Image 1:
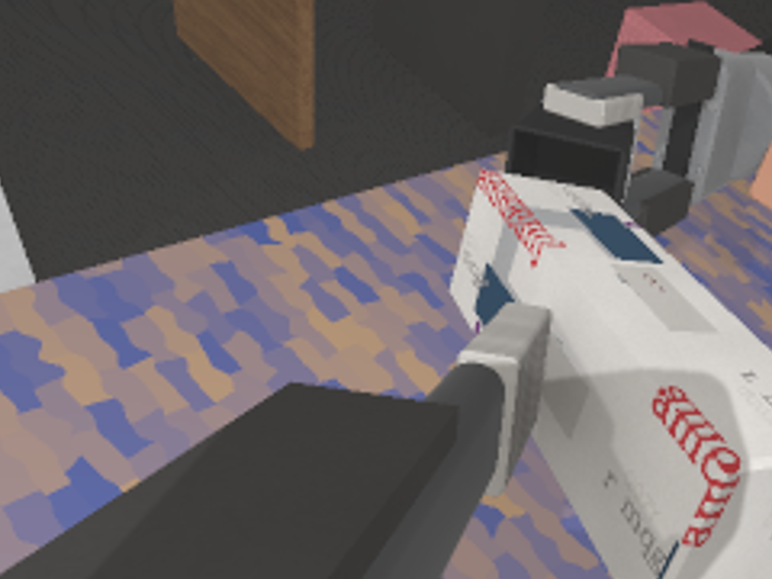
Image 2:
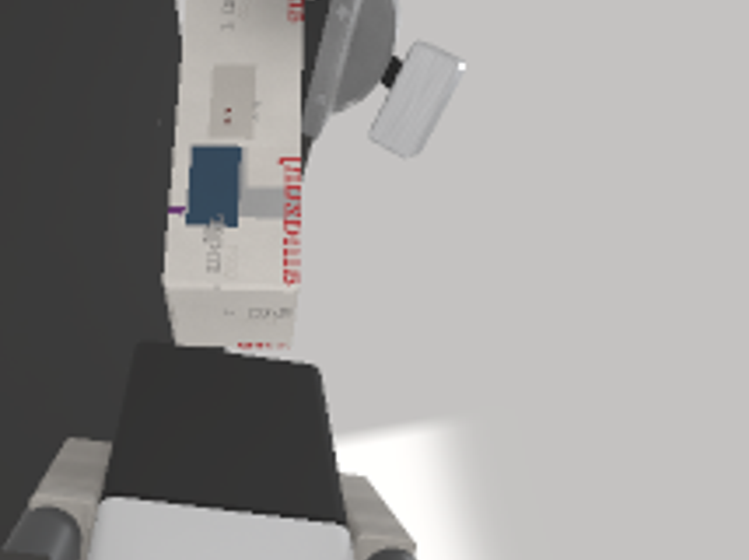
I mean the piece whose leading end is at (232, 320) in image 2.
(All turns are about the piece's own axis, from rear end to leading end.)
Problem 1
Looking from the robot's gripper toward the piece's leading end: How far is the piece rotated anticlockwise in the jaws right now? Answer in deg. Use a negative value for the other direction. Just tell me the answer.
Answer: -13
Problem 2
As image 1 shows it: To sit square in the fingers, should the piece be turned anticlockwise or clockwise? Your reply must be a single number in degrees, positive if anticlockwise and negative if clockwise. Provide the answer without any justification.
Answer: 13
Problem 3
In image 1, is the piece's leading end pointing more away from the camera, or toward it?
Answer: away
